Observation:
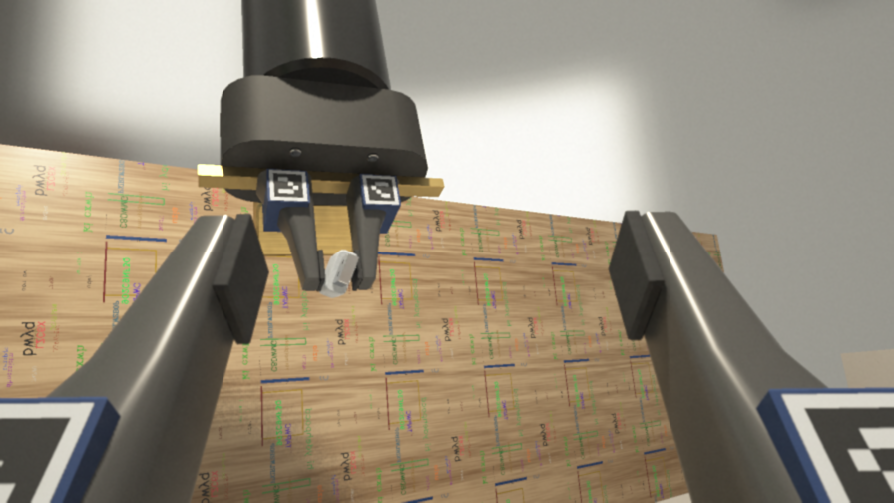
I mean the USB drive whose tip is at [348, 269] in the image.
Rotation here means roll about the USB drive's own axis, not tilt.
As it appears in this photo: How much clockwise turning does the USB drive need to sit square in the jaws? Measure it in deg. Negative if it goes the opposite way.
-22
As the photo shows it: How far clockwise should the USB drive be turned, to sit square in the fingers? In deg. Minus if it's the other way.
-22
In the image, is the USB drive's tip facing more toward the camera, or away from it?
Toward
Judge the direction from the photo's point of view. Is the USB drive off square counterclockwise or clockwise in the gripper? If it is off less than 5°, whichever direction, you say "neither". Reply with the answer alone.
Clockwise
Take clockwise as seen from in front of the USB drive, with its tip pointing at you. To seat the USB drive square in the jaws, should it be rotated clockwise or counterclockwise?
Counterclockwise
